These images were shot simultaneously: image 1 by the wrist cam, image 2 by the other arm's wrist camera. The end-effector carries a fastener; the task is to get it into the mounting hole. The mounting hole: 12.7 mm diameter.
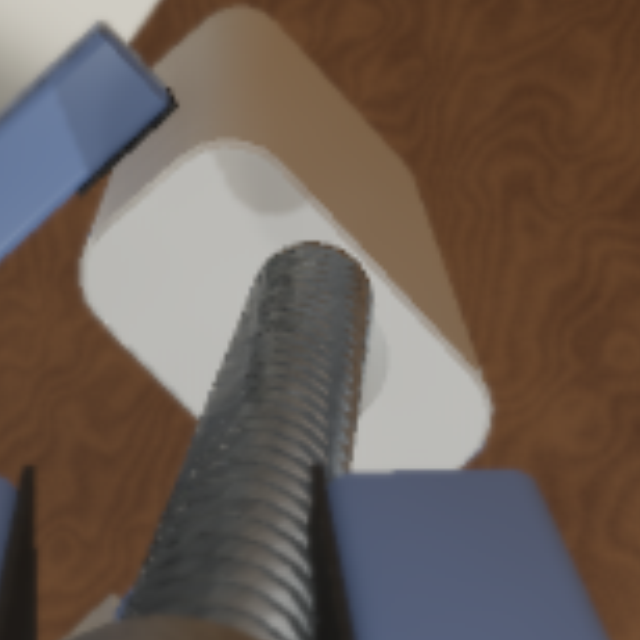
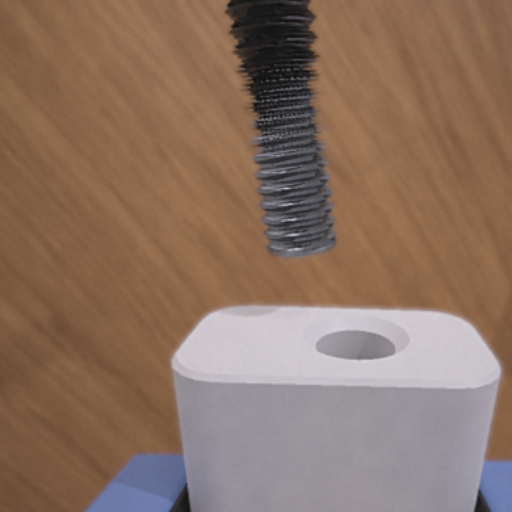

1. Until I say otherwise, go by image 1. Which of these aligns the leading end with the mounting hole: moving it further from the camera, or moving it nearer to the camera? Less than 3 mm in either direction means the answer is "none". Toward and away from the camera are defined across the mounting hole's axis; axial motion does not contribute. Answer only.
Further
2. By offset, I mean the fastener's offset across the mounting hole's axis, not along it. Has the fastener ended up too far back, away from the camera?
No
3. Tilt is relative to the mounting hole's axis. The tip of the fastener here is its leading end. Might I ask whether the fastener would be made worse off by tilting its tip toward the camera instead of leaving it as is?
No
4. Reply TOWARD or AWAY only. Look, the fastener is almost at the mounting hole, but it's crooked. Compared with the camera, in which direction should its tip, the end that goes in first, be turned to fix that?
TOWARD
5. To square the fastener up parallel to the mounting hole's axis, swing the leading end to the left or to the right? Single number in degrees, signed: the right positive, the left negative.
-7
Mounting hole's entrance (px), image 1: [310, 360]
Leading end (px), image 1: [314, 297]
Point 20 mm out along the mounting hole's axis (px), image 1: [318, 455]
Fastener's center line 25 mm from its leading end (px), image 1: [284, 409]
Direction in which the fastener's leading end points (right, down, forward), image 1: [0.13, -0.16, 0.98]
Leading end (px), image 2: [302, 246]
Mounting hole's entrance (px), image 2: [356, 335]
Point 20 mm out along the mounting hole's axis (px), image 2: [362, 204]
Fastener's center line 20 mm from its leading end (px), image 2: [284, 111]
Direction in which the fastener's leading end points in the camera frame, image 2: [0.08, 0.90, 0.44]
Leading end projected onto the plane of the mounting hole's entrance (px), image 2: [302, 314]
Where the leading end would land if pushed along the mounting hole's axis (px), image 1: [309, 252]
